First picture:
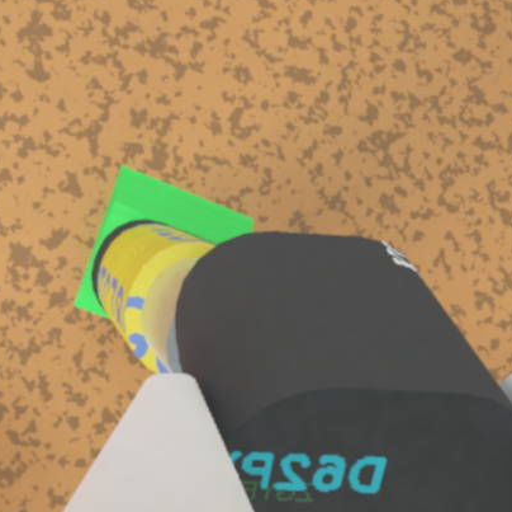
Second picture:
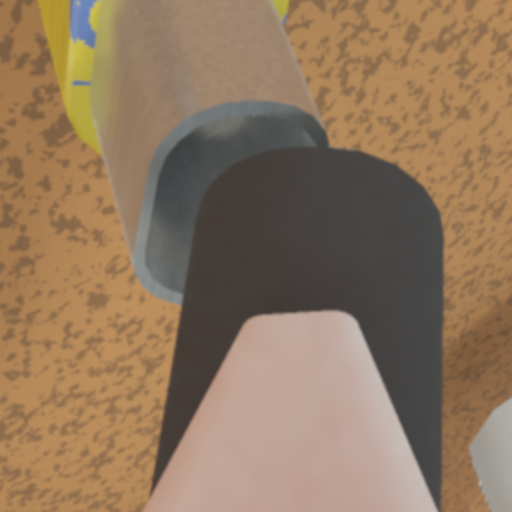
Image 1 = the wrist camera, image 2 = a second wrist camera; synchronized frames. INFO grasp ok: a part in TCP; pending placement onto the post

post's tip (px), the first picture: (261, 353)
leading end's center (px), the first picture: (298, 315)
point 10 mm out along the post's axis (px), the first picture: (283, 369)
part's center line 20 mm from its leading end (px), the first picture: (338, 406)
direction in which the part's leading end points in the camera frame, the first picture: [-0.07, -0.49, 0.87]
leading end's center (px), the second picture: (323, 275)
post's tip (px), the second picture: (230, 212)
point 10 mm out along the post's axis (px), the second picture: (256, 291)
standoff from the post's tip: 8.6 mm
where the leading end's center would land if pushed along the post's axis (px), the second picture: (298, 209)
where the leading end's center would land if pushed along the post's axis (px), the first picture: (279, 304)
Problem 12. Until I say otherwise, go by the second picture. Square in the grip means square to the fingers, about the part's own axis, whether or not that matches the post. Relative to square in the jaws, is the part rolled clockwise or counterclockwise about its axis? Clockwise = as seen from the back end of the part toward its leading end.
clockwise
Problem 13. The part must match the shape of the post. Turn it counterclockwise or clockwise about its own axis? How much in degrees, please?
18° clockwise
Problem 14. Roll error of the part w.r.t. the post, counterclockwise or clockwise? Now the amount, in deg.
18° counterclockwise
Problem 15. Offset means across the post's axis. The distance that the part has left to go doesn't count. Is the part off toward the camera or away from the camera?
away from the camera
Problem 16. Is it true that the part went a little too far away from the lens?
Yes
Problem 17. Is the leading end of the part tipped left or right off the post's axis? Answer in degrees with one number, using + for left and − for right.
-19
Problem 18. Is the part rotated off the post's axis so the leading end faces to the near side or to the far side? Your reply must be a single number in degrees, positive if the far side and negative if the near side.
6
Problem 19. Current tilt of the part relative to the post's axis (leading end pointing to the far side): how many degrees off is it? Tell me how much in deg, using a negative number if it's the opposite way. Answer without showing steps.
6
